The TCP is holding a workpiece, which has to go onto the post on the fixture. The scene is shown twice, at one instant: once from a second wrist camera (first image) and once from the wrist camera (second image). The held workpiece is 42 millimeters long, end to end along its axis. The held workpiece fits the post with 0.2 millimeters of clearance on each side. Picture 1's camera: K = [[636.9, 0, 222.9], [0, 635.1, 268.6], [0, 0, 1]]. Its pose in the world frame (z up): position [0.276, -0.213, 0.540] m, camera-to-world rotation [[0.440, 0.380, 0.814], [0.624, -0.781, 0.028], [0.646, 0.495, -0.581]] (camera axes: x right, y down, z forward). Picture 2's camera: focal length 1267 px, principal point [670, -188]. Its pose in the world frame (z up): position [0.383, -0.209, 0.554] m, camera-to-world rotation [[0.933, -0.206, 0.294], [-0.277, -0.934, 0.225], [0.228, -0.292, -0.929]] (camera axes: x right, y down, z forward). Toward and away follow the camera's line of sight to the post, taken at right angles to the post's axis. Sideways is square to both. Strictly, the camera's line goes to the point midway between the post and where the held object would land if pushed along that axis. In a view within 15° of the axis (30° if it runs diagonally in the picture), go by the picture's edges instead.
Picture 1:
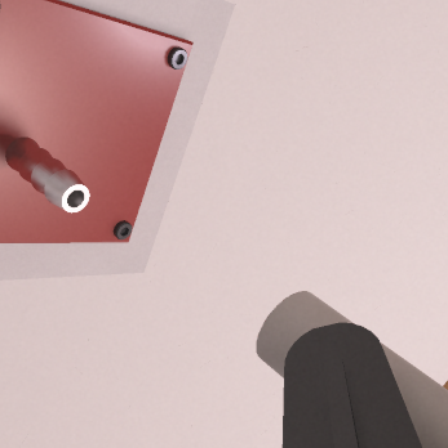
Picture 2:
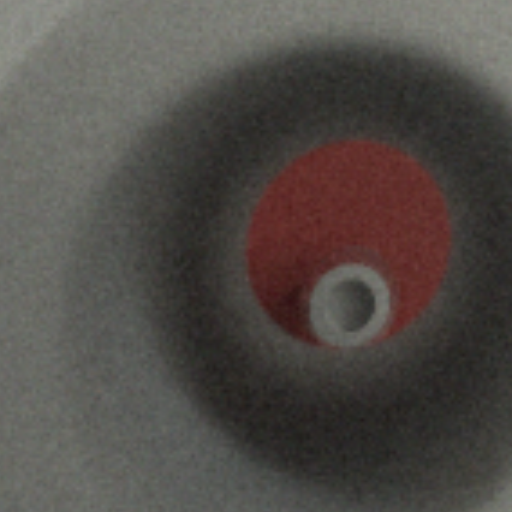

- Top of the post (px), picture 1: [75, 198]
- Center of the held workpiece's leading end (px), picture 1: [285, 325]
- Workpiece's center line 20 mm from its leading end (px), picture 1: [369, 390]
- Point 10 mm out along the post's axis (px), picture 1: [97, 217]
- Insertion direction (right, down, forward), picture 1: [-0.65, -0.50, 0.58]
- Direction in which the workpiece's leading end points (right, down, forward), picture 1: [-0.65, -0.50, 0.58]
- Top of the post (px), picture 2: [349, 305]
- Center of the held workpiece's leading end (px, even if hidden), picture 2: [350, 242]
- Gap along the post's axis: 65.5 mm
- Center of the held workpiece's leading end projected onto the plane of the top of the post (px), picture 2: [354, 226]
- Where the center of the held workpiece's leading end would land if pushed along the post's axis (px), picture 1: [98, 180]
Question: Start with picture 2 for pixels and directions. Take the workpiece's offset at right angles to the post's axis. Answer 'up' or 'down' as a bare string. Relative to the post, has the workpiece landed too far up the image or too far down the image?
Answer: up
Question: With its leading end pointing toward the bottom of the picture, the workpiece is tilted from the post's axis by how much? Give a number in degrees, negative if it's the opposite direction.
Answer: 0
